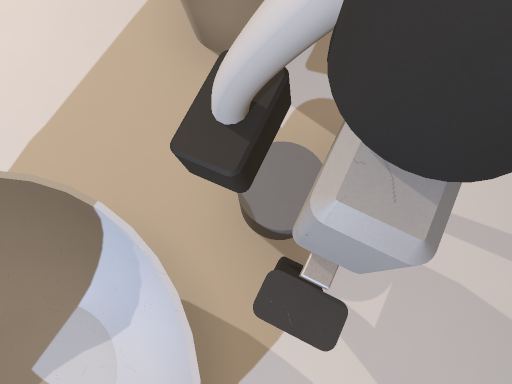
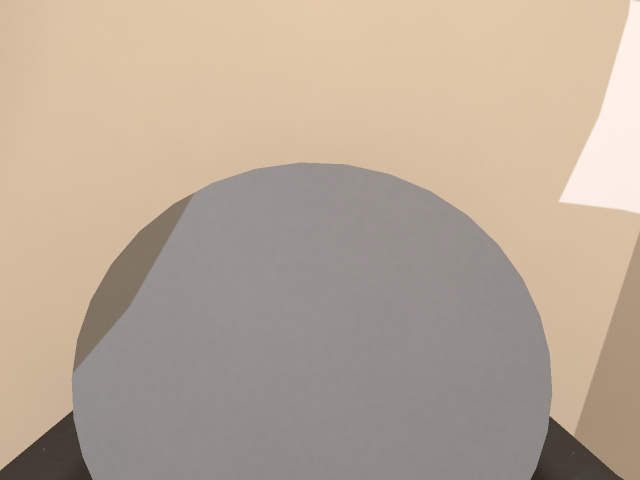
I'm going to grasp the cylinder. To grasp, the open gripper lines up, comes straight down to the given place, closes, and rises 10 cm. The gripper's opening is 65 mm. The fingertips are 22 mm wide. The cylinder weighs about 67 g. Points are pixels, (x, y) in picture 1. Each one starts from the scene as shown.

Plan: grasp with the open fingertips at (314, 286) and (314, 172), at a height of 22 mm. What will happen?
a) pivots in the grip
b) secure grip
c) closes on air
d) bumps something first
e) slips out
d

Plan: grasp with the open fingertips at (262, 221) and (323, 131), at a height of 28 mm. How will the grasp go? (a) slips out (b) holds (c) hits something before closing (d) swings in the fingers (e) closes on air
c

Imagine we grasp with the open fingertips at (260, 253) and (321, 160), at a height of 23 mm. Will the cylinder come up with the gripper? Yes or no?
Yes
